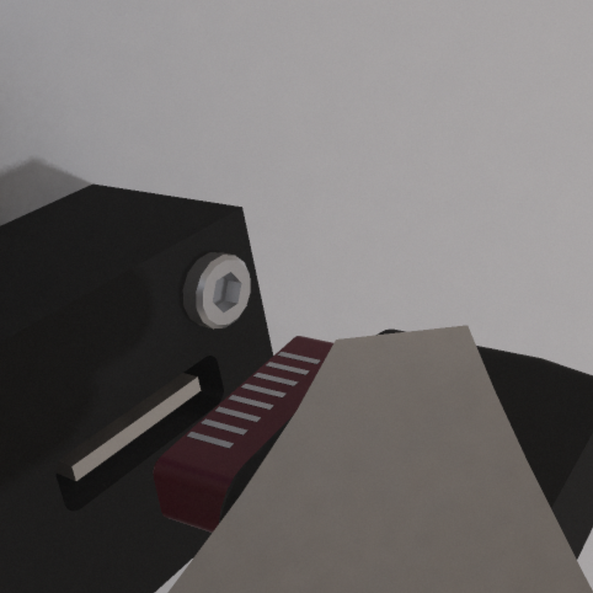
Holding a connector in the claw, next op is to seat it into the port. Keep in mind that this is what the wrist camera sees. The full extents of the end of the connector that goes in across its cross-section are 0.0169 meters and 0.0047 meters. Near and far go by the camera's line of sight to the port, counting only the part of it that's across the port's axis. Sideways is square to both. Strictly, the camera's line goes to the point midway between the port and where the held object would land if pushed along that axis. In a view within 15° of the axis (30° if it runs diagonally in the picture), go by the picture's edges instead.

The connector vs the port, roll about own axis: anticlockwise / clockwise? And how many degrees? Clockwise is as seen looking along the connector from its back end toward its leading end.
0 degrees
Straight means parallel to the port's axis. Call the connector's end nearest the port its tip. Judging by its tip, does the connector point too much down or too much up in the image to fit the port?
down
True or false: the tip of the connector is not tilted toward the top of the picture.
True
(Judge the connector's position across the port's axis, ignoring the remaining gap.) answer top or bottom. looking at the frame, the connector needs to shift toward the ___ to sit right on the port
bottom
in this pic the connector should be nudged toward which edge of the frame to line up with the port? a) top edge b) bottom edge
b
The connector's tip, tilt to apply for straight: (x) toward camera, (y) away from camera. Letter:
y
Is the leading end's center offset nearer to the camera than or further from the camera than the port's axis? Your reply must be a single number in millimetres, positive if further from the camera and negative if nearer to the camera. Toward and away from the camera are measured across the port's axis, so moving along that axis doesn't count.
-7
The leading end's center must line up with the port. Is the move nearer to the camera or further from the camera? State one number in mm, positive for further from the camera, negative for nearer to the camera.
+7
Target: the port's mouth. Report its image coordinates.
(147, 428)
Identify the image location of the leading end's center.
(236, 418)
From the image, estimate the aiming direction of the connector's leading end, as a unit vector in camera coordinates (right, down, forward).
[-0.89, -0.10, 0.45]
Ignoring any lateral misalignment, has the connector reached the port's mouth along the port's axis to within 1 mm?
no
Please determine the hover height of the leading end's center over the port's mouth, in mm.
14
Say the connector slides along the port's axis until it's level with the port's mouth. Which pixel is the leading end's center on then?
(103, 375)
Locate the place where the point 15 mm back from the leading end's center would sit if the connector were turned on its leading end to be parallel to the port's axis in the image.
(411, 473)
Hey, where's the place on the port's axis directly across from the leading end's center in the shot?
(277, 474)
